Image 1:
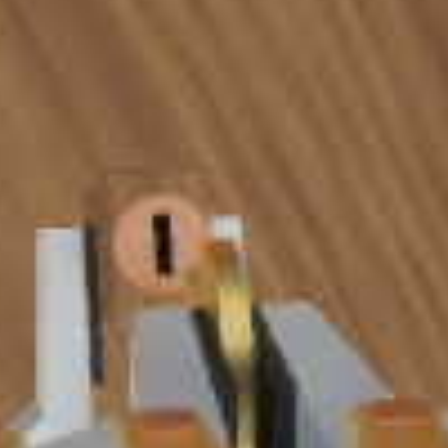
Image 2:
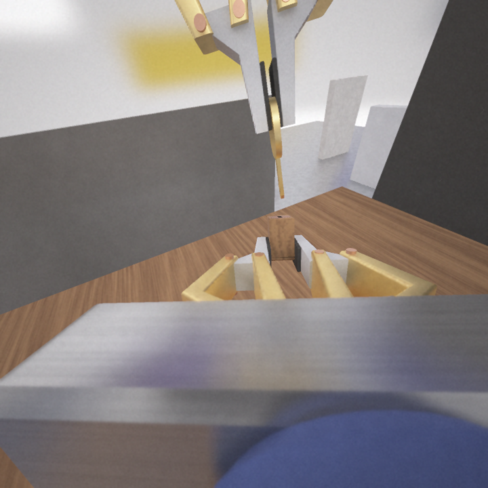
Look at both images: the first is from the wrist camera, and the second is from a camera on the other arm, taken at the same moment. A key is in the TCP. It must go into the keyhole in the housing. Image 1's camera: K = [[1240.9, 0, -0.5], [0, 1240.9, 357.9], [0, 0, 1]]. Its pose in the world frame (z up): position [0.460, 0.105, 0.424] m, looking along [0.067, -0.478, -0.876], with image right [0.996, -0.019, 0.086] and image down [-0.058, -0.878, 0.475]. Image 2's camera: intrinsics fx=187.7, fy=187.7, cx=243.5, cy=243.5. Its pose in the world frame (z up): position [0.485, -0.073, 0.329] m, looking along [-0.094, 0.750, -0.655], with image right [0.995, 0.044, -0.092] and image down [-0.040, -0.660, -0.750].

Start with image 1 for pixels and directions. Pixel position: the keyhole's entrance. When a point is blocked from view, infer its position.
(163, 244)

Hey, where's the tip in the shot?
(191, 277)

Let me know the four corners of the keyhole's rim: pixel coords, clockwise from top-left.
(152, 214), (169, 213), (173, 274), (156, 275)

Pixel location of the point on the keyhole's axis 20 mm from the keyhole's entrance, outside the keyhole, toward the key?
(193, 232)

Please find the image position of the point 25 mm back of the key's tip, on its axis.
(211, 333)

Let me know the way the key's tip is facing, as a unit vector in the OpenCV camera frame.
[0.05, -0.33, 0.94]

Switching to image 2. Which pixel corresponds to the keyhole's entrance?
(279, 216)

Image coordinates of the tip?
(282, 198)

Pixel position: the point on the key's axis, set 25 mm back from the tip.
(277, 154)

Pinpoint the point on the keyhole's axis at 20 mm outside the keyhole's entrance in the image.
(279, 185)

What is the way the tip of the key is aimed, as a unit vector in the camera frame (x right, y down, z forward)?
[0.22, 0.84, 0.50]

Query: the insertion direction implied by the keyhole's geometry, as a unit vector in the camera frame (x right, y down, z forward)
[0.07, 0.97, 0.24]

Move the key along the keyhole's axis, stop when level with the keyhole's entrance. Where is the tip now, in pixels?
(282, 217)

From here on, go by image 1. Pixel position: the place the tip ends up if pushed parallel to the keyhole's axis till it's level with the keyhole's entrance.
(173, 281)

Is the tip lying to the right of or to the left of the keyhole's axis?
Right

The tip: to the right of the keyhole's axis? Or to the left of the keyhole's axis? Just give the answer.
Right

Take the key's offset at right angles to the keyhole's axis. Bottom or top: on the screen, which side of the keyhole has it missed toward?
bottom

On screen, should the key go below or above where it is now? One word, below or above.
above

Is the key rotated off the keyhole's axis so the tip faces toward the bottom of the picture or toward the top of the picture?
Up

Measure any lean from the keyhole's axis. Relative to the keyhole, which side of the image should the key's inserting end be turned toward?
Left

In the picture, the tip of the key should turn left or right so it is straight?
left

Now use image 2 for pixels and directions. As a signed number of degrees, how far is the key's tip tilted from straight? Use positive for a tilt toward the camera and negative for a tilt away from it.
-19°

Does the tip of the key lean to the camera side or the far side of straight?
It leans to the far side, by 19°.
